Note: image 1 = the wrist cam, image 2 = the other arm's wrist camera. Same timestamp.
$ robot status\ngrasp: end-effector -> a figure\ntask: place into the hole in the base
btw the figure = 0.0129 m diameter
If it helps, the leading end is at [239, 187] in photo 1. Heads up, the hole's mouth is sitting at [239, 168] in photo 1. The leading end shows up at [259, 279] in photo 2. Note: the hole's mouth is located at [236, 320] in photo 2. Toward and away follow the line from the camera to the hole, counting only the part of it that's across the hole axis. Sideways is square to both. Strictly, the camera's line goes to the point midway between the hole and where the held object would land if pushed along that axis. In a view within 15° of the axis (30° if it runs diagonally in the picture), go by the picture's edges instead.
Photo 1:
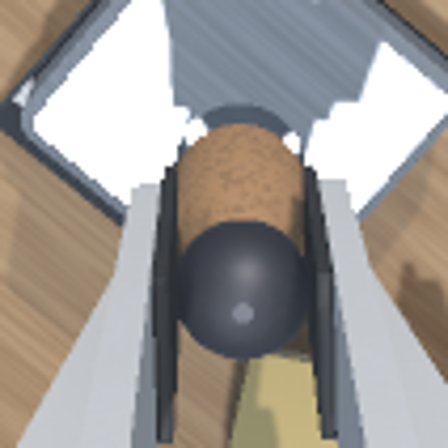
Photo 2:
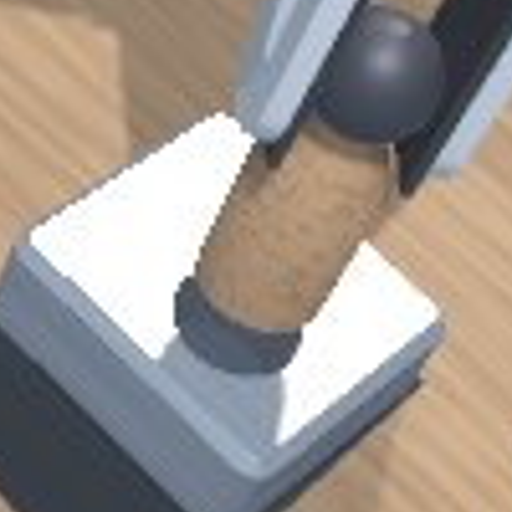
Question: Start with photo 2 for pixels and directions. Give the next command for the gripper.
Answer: It's lined up and straight, so push it straight in.
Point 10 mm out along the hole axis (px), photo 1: [240, 197]
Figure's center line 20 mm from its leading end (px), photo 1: [241, 254]
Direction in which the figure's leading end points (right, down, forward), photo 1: [0.02, -0.22, 0.98]
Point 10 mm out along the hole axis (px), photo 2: [272, 257]
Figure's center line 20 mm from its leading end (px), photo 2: [336, 142]
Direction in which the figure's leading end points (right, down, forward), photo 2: [-0.26, 0.58, 0.77]
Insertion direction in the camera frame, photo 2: [-0.26, 0.59, 0.77]
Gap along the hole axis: 6.5 mm
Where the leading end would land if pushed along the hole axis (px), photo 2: [236, 320]
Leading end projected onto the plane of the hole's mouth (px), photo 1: [238, 168]
